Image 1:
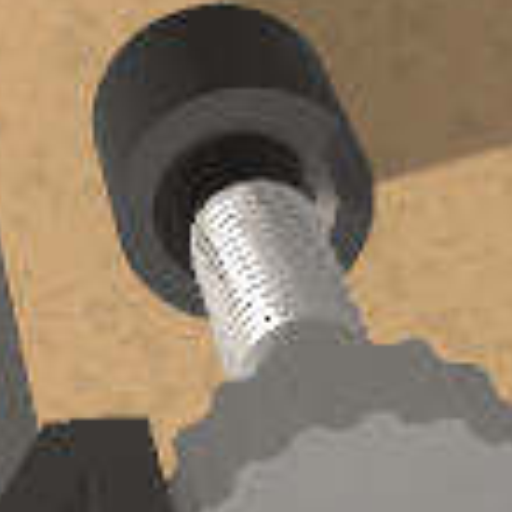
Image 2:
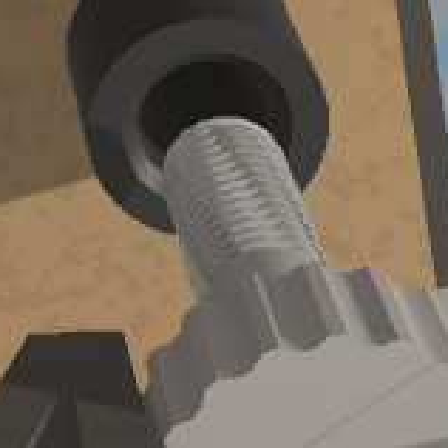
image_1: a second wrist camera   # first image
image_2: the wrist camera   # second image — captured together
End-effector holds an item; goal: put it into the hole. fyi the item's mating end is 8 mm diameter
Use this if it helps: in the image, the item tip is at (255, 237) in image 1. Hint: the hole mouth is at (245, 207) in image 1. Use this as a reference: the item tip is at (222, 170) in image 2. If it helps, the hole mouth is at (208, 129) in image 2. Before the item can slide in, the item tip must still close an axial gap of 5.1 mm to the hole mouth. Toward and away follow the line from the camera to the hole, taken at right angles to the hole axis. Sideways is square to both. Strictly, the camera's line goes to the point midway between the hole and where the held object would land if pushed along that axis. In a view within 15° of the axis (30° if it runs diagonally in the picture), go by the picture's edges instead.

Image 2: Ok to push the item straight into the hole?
Yes. It's lined up and straight, so push it straight in.
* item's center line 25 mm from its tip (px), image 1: (332, 456)
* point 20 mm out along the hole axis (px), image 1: (301, 367)
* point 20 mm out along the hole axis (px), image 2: (260, 277)
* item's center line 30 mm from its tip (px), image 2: (312, 425)
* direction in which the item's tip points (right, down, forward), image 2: [0.00, -0.34, 0.94]
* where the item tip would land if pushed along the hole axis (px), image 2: (210, 136)
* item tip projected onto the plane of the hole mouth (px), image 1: (242, 200)
